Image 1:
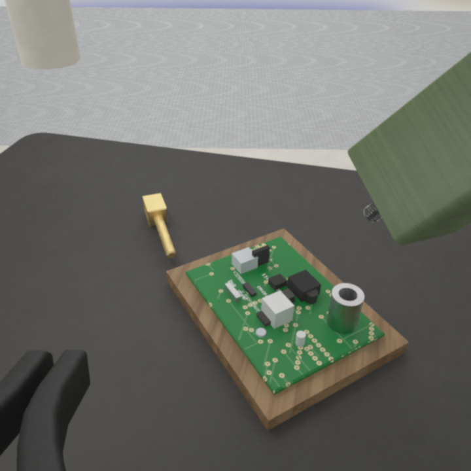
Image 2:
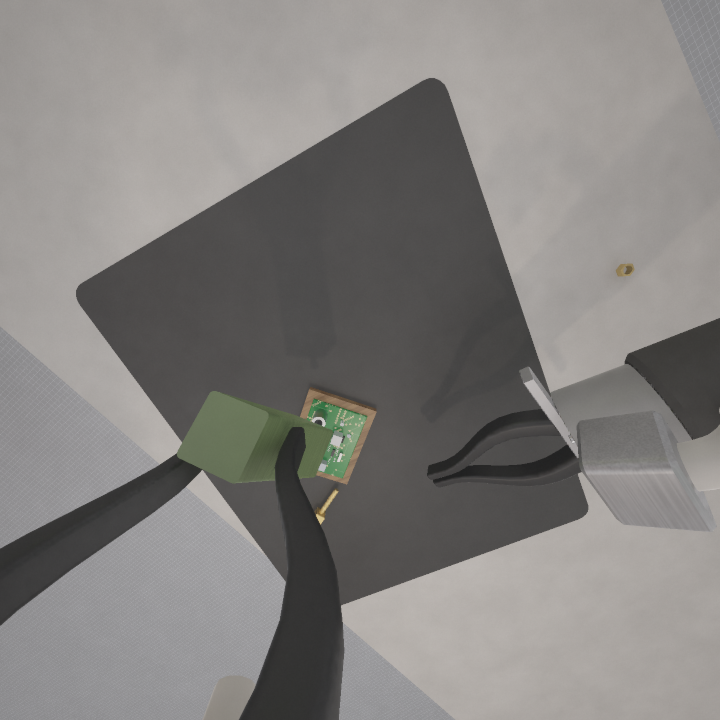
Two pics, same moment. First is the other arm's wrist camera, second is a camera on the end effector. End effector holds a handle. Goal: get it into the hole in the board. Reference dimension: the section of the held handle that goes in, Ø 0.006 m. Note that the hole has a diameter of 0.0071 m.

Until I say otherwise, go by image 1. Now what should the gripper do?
Swing the handle's rear end 33° left and 9° away from the camera, pivoting on its tip. Shift the handle 1.4 mm left and 1.7 mm towards the camera. Then push it straight in.
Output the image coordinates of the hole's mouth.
(348, 294)
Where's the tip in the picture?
(369, 215)
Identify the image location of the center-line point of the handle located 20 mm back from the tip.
(416, 182)
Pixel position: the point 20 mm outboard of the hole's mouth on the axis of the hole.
(357, 253)
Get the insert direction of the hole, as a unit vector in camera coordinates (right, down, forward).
[-0.01, 0.79, 0.62]
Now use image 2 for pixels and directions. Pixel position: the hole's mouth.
(318, 423)
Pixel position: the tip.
(308, 445)
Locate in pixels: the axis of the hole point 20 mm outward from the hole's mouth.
(314, 435)
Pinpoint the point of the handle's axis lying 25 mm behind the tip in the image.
(298, 444)
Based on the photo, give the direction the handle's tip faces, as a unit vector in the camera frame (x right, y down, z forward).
[0.08, 0.33, 0.94]
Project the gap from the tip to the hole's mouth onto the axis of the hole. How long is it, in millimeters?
35.6 mm
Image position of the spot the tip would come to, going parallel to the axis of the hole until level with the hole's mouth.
(316, 422)
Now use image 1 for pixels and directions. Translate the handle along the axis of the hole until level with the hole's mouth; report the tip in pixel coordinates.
(352, 292)
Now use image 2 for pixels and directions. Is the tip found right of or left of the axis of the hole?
Left
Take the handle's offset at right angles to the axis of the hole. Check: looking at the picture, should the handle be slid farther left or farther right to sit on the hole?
Farther right
